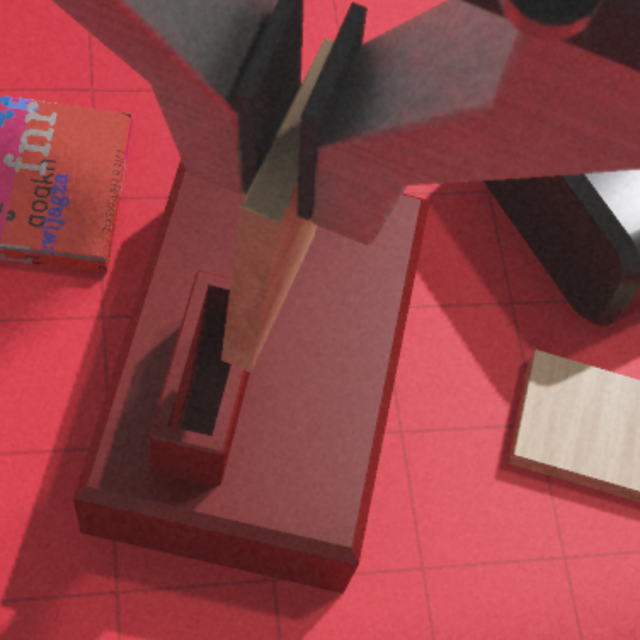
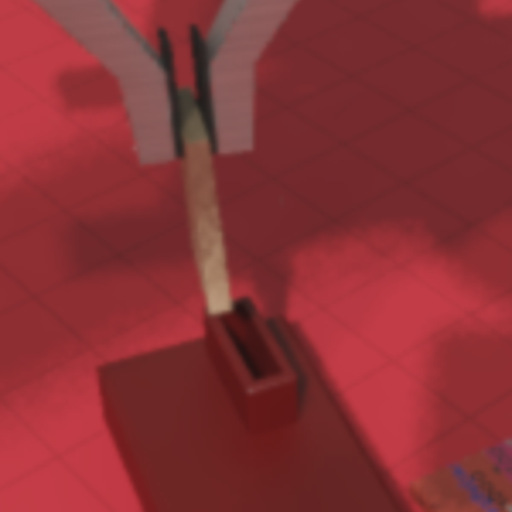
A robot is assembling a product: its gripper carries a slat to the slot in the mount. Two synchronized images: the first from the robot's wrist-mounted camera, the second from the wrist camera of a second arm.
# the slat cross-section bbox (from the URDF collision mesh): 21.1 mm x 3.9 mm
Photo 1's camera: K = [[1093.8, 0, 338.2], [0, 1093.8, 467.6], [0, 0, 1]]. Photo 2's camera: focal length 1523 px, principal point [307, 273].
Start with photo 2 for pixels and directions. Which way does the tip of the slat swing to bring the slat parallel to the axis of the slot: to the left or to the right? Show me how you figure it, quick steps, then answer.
Tip at [212, 281]
30 mm back along its center line: [193, 145]
If it were straight, that would be at [201, 151]
The difference has a component of 8.4 px to the left
At about 5.58 px/mm, that's 8.4 / 5.58 = 1.5 mm
Its tail end leans asin(1.5 / 30) = 3° that way, so its tip points to the right
So: left
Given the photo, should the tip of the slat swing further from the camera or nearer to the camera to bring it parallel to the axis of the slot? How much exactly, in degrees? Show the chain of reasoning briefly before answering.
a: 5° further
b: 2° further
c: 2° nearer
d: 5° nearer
If it were straight, the slat would be seen about 51° from end-on
It's seen about 56° from end-on
Its tail end leans 56 - 51 = 5° further from the camera, so its tip points nearer to the camera
So: a
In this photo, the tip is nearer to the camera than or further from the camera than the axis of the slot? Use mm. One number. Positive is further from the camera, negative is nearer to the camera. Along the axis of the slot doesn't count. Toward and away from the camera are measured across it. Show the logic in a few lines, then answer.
Photo 2: tip at [212, 281], slot at [248, 340]
Photo 1: tip at [268, 297], slot at [210, 358]
Let g be the gap along the axis, d the offset away from photo 2's camera, and s the offset to the right in photo 2
s ≈ -6.2 mm
In photo 2 it looks 11.8 mm out along the axis: 0.75 g + 0.66 d + 0.01 s = 11.8
In photo 1 it looks 8.3 mm out along the axis: 0.47 g - 0.79 d + 0.4 s = 8.3
Solving: g = 18.3 mm, d = -2.8 mm
So: -2.8
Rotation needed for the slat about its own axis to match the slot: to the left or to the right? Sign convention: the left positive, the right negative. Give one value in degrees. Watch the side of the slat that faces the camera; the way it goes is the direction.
-10
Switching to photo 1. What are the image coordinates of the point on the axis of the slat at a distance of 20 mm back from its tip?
[285, 216]
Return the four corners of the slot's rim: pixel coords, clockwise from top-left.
[208, 284], [250, 294], [212, 436], [167, 425]
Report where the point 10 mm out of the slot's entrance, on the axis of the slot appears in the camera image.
[212, 322]
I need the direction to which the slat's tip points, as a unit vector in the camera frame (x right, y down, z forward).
[-0.15, 0.29, 0.94]
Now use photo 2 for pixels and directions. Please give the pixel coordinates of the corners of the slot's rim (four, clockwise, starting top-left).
[214, 310], [243, 302], [283, 372], [254, 381]
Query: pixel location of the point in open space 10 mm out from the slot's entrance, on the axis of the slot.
[246, 302]
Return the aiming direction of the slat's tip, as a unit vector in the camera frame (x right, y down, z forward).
[0.08, 0.82, 0.57]
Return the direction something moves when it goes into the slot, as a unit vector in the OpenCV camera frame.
[0.02, 0.78, 0.63]
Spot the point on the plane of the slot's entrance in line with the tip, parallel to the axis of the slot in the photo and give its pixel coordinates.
[217, 352]
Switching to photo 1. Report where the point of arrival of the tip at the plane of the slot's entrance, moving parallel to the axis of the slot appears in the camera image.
[258, 364]
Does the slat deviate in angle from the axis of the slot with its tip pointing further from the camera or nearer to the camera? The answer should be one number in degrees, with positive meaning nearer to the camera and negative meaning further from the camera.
-5
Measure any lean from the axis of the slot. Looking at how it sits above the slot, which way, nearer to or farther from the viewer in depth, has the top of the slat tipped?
Toward the viewer
